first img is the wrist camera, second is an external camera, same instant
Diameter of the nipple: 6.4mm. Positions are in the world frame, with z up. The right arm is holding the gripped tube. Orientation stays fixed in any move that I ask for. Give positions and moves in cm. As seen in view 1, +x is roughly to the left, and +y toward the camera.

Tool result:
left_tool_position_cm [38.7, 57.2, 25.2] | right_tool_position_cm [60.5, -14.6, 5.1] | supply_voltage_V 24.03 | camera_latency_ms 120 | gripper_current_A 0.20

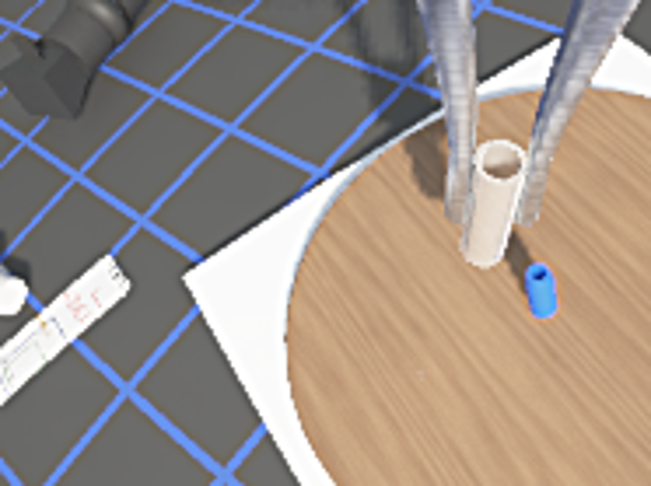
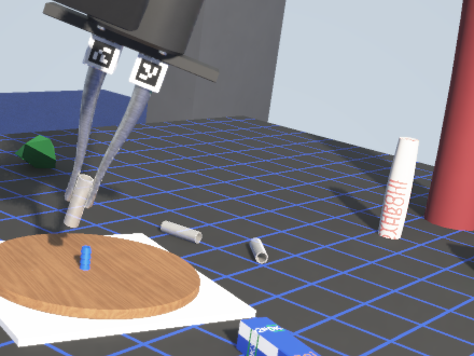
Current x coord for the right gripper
60.5

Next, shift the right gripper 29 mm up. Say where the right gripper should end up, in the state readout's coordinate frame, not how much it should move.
[60.5, -14.6, 8.0]
